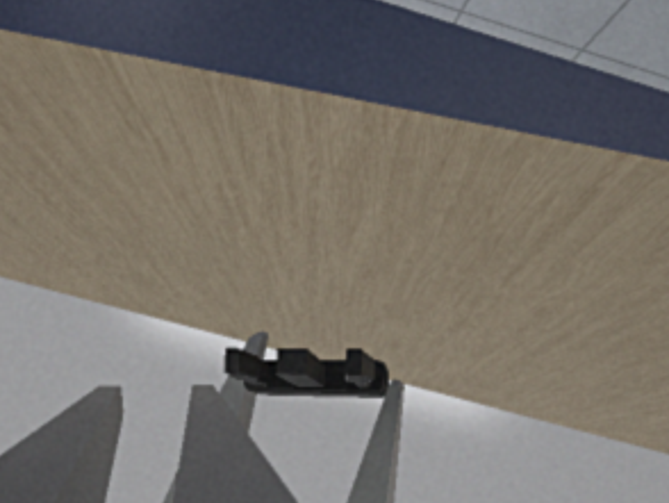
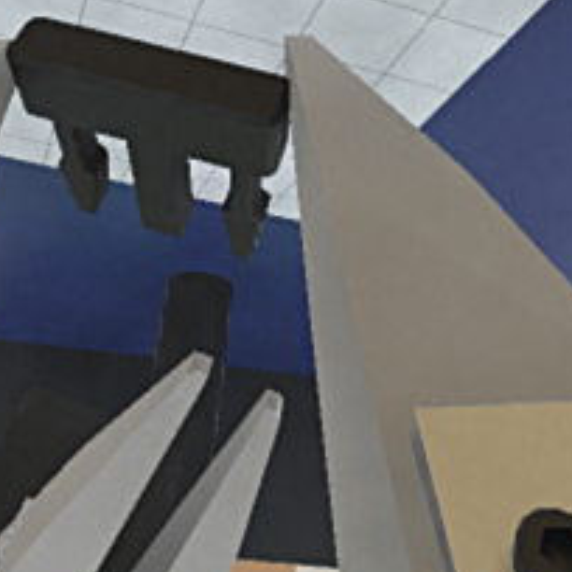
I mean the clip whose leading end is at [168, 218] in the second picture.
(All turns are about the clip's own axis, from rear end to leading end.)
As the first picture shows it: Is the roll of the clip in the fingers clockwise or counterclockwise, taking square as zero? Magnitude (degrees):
19.2° counterclockwise
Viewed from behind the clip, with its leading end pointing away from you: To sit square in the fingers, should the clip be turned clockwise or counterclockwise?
Counterclockwise
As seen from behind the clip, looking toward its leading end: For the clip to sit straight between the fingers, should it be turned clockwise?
No
